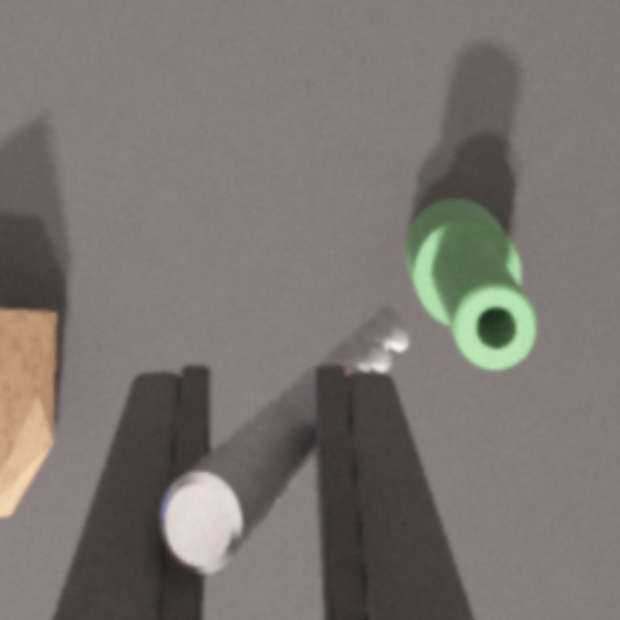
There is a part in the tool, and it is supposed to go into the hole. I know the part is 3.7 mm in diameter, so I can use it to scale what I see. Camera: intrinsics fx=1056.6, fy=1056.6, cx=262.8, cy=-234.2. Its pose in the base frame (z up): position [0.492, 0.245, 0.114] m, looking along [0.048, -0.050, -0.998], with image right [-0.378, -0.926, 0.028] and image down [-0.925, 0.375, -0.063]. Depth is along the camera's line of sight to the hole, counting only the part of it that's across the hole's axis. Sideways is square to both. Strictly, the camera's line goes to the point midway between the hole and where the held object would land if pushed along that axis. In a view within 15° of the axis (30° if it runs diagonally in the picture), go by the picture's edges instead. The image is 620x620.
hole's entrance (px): [496, 327]
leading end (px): [393, 327]
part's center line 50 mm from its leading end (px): [219, 503]
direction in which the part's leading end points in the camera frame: [0.27, 0.32, 0.91]
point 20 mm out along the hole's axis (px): [550, 429]
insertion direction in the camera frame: [-0.03, 0.06, 1.00]
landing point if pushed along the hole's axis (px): [359, 224]
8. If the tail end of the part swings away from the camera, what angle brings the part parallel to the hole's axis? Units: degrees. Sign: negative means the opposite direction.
22
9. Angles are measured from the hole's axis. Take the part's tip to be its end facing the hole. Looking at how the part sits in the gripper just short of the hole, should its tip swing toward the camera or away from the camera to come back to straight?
Its tip should swing 22° toward the camera.
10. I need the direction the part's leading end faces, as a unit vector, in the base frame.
[-0.36, -0.17, -0.92]
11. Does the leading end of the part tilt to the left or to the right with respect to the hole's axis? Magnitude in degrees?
right, 9 degrees
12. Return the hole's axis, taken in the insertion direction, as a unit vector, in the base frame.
[0.00, 0.00, -1.00]
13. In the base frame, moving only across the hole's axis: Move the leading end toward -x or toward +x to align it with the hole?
-x
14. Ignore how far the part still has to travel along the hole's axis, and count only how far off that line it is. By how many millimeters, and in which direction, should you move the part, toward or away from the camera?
16 mm away from the camera
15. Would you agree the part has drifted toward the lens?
Yes
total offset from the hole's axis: 19 mm
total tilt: 23 degrees
